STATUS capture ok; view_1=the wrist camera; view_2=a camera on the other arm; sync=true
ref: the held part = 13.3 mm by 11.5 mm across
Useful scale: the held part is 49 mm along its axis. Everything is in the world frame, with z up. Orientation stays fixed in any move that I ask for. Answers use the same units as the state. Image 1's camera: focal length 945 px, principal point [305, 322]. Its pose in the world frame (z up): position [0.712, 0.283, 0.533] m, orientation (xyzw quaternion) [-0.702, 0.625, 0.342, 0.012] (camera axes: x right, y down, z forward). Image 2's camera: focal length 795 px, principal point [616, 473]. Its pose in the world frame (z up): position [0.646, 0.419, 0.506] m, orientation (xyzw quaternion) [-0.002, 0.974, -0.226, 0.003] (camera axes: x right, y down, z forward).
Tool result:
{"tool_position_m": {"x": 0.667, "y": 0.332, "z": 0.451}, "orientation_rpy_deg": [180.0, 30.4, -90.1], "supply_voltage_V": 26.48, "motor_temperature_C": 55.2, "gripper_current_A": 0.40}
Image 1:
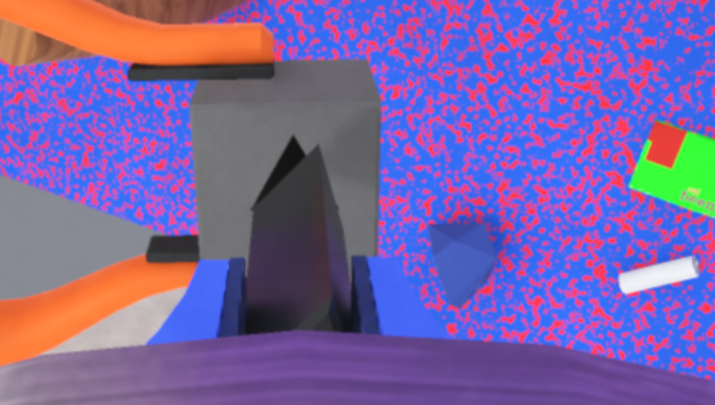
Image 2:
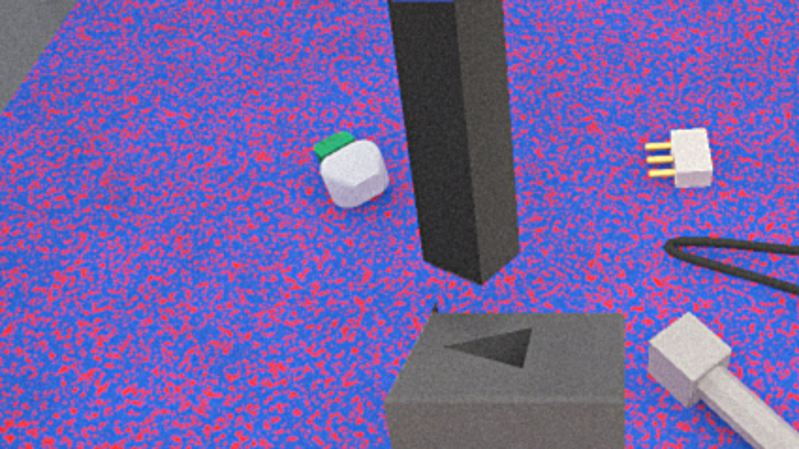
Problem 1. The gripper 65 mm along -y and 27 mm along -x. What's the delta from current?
{"x": -0.027, "y": -0.065, "z": 0.000}
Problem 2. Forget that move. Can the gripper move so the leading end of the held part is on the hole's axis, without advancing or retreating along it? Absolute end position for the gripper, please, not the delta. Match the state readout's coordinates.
{"x": 0.664, "y": 0.333, "z": 0.452}
